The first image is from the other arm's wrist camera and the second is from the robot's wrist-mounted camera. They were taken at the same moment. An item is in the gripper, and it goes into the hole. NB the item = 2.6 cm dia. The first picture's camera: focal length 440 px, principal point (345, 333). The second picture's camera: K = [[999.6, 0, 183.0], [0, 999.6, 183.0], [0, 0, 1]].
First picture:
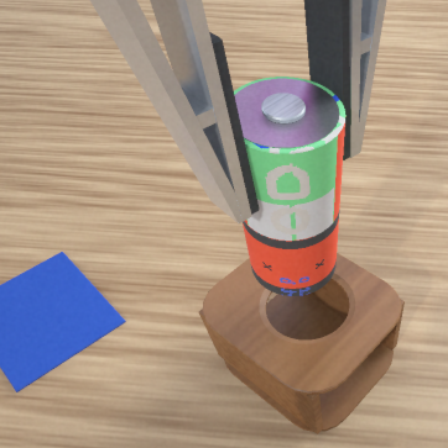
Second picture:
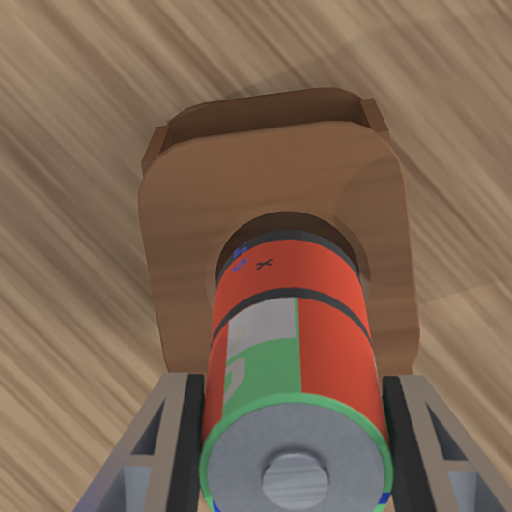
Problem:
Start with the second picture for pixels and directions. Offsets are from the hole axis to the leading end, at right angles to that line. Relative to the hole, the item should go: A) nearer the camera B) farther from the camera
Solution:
B

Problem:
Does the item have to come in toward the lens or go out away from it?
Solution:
out

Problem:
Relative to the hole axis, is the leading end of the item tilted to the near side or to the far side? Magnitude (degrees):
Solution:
5° to the near side

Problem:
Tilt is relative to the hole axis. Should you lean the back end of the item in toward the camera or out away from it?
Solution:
toward
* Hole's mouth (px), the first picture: (307, 303)
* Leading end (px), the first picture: (293, 262)
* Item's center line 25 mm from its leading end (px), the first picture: (289, 200)
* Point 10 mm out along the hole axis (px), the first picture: (305, 284)
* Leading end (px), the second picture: (288, 294)
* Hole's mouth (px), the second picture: (287, 280)
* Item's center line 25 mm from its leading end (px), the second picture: (291, 372)
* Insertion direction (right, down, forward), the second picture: [0.08, -0.30, 0.95]
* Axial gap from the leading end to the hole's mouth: 16.9 mm
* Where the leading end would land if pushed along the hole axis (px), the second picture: (286, 259)
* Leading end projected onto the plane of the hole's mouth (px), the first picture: (298, 296)

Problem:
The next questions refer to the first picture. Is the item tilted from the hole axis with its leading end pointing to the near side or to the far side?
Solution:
Far side

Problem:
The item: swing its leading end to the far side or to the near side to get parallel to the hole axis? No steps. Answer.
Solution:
Near side

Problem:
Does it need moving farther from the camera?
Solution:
No.

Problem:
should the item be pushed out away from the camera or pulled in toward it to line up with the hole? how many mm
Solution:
pulled in toward the camera, 3.5 mm

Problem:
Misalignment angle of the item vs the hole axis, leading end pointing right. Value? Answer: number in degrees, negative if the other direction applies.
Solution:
-3

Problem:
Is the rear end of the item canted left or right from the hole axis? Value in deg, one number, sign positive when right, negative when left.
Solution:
3
